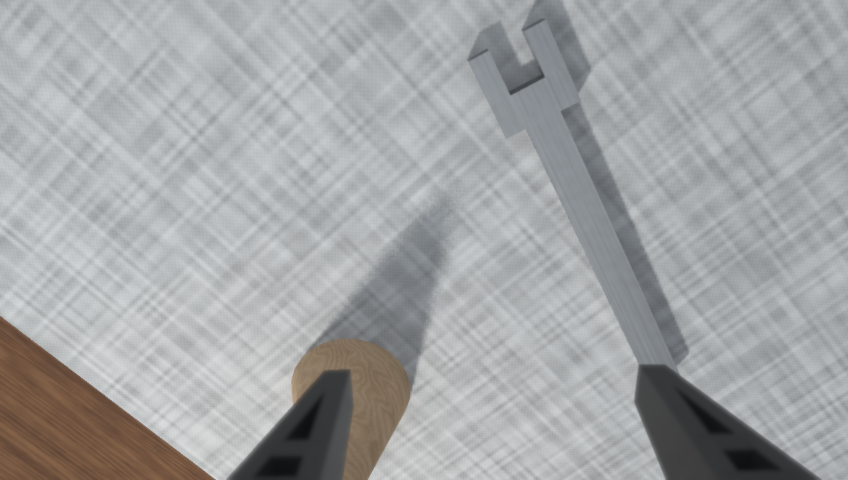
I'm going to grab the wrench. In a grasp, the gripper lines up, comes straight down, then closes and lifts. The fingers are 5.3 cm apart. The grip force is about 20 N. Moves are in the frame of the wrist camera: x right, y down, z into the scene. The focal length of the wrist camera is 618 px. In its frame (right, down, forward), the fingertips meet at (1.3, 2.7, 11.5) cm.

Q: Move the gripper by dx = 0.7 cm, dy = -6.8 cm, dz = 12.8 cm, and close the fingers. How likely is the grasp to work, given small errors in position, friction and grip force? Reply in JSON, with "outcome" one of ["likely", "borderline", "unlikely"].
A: {"outcome": "unlikely"}

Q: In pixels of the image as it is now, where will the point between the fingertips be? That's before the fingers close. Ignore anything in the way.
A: (473, 137)

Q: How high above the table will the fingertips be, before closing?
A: 0.5 cm
